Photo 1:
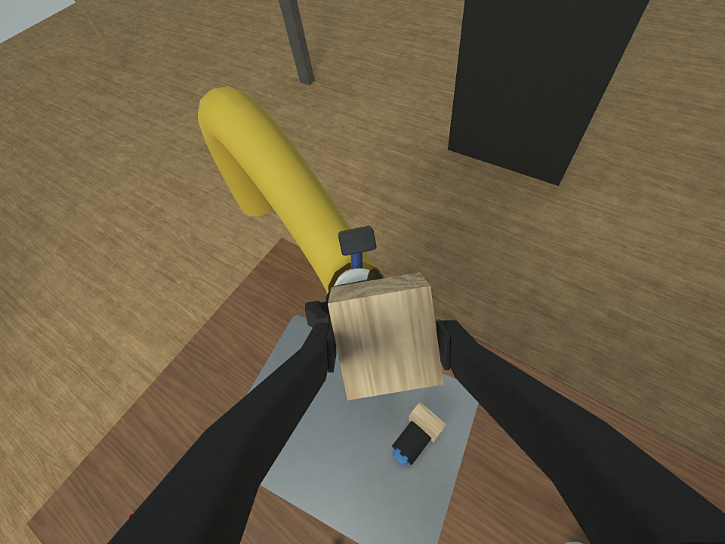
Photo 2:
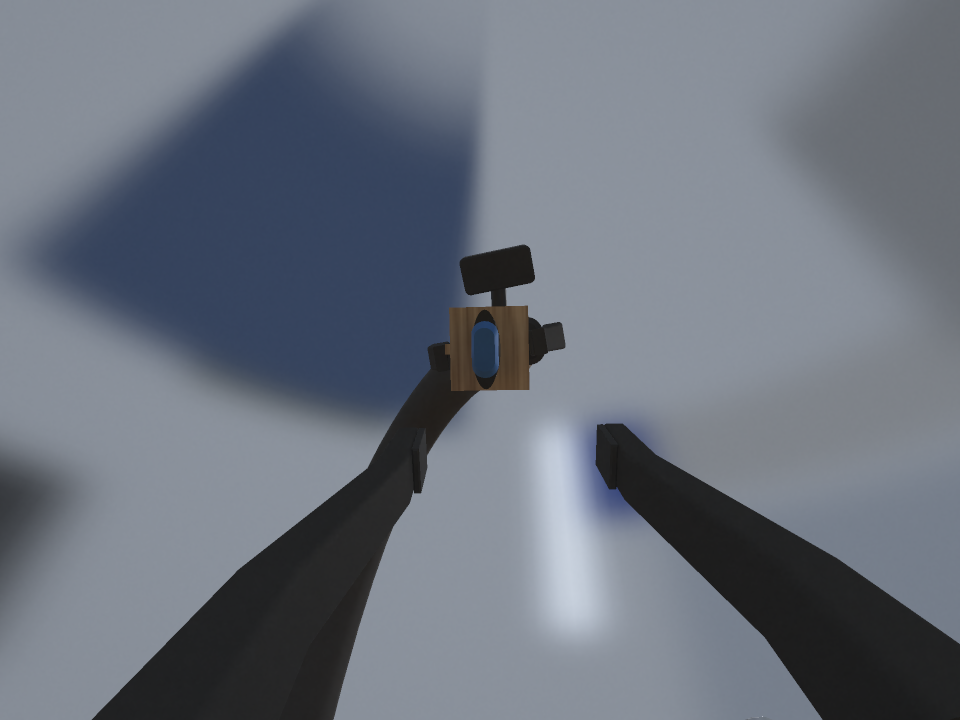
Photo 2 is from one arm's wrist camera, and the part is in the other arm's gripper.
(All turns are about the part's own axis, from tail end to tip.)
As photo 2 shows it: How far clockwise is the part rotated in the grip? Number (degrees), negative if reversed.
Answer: 9
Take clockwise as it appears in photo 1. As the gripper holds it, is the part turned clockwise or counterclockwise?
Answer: counterclockwise
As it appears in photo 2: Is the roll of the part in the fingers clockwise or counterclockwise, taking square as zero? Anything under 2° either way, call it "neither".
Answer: clockwise
